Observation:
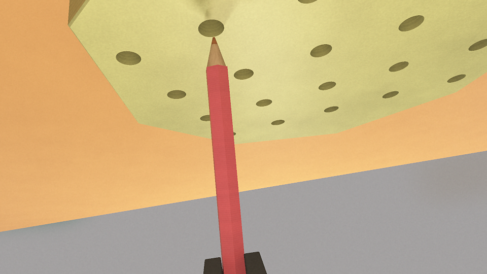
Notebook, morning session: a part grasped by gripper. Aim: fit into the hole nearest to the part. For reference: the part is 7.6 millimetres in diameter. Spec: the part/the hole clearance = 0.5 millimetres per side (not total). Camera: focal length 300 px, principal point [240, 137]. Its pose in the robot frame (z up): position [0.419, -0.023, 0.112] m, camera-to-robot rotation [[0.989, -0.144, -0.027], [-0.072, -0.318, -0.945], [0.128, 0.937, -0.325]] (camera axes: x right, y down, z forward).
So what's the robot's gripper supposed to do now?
Swing the part's rear end 14.1 deg to the near side, pivoting on its leading end. Shift the part 0.5 mm to the far side. Then slide it straight in.

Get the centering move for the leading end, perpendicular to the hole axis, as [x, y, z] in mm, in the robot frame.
[-0.5, -0.5, 0.0]

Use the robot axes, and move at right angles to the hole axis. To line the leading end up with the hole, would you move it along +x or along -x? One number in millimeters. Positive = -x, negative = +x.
0.5

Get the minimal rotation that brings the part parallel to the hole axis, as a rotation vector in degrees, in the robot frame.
[-14, 3, 0]

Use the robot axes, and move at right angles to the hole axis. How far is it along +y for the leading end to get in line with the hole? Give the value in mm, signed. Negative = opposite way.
-0.5

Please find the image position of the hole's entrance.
[211, 28]

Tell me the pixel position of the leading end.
[213, 37]

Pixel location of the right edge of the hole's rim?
[224, 27]

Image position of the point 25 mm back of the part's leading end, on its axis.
[220, 113]

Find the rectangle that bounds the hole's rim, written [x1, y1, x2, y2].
[198, 19, 224, 37]

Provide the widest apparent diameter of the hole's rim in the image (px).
26

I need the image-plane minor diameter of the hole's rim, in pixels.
18

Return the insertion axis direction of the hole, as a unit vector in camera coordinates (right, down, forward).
[-0.13, -0.94, 0.33]

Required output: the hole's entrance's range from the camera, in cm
10.6 cm

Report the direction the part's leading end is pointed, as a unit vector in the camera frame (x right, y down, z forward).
[-0.09, -0.99, 0.09]

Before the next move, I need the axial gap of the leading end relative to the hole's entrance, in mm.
4.0

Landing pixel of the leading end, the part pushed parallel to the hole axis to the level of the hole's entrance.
[212, 27]

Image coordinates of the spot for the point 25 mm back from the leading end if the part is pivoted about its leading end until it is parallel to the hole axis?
[222, 106]
